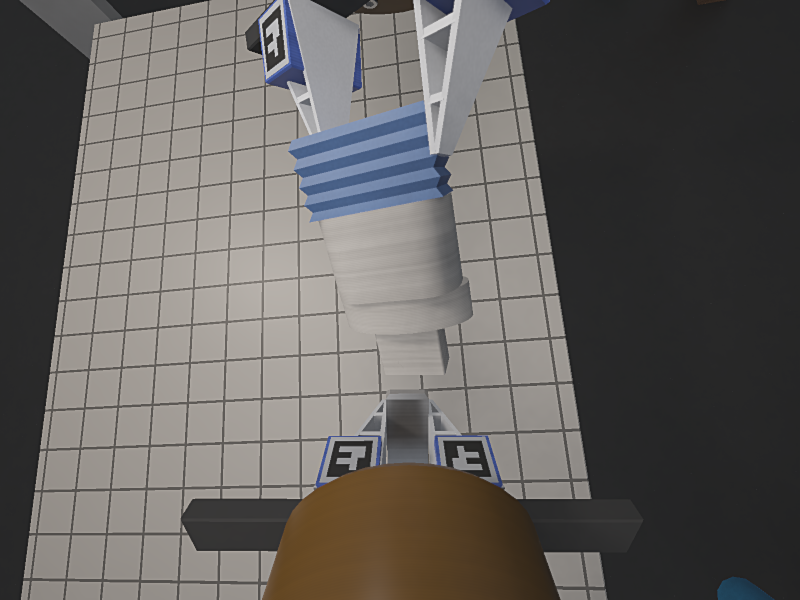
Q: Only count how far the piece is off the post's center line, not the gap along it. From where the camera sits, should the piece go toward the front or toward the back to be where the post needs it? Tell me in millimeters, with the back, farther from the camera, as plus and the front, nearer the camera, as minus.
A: +5.0 mm

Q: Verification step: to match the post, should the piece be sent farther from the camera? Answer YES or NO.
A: YES

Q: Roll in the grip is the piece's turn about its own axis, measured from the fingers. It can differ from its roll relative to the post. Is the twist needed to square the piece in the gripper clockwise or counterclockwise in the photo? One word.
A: clockwise

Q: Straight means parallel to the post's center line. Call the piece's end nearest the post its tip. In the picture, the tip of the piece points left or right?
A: right

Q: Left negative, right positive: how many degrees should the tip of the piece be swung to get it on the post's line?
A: -10°

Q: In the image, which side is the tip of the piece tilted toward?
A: Right

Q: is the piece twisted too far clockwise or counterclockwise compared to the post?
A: clockwise

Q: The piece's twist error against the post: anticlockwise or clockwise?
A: The twist error is clockwise.

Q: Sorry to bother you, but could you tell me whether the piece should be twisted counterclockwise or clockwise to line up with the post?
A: Counterclockwise

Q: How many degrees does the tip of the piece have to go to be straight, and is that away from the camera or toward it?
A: 5°, toward the camera

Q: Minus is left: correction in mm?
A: -3.8 mm

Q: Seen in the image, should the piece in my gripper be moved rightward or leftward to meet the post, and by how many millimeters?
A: Leftward, 3.8 mm

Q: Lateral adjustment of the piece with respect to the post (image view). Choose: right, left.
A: Left
